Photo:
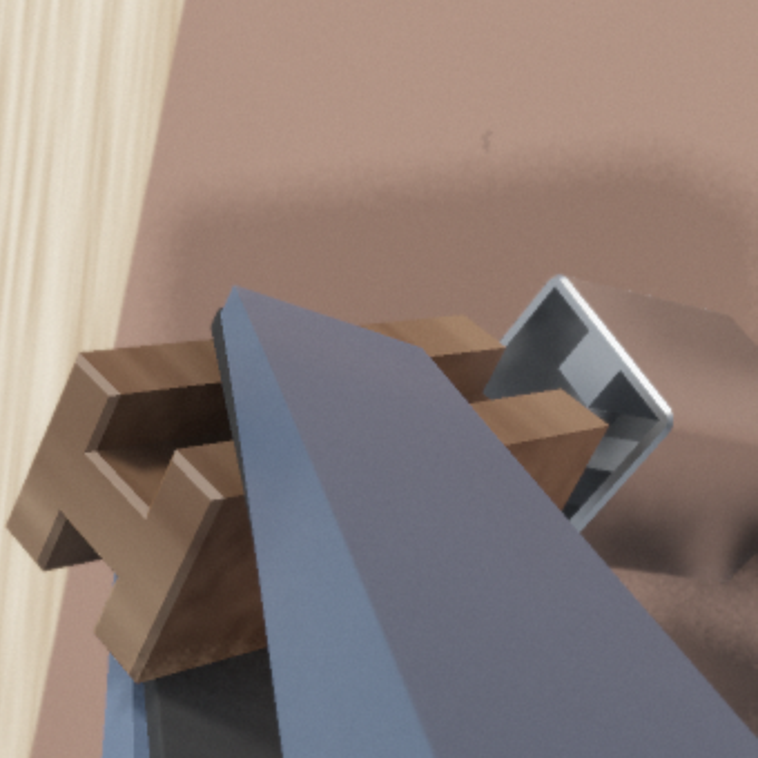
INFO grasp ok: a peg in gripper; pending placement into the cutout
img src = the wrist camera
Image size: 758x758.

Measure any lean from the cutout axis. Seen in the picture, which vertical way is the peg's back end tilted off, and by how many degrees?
Down, 11.0°

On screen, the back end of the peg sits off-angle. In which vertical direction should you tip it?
Up

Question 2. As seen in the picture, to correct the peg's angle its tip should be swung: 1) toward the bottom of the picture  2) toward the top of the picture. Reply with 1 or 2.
1

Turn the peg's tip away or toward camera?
toward

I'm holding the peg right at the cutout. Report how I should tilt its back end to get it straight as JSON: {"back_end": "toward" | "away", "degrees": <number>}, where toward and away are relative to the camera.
{"back_end": "away", "degrees": 11.7}

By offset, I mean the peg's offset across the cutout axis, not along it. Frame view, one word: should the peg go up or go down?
up

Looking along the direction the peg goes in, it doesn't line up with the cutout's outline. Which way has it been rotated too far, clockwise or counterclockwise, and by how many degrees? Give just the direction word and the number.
counterclockwise 10.1

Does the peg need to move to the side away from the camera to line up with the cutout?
Yes
